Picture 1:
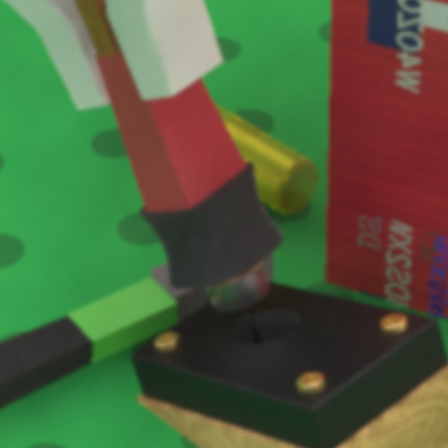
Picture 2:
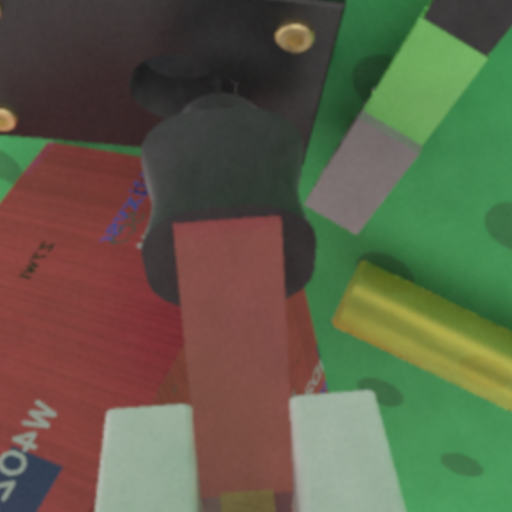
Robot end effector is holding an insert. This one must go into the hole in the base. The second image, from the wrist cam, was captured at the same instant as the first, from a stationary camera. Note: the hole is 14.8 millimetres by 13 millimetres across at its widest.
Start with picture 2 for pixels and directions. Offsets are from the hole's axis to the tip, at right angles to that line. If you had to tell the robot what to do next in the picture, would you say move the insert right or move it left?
I'd say move it left.
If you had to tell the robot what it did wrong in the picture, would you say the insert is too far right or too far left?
I'd say it's too far right.
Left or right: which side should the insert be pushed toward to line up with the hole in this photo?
left
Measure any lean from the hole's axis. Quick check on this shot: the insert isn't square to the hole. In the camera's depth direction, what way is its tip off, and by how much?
Away from the camera, 2°
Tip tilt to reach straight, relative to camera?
2° toward the camera.
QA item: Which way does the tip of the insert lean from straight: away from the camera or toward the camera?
The tip leans 2° away from the camera.
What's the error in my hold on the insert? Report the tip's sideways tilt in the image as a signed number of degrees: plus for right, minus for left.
-7°
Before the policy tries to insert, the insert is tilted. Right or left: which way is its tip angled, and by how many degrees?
Left, 7 degrees
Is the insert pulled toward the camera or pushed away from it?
pushed
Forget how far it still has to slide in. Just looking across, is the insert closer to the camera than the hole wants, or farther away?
farther away
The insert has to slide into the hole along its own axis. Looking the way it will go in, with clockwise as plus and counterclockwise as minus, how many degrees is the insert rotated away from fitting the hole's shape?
-8°
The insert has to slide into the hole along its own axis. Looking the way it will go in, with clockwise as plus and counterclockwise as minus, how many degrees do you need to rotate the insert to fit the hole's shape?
+8°
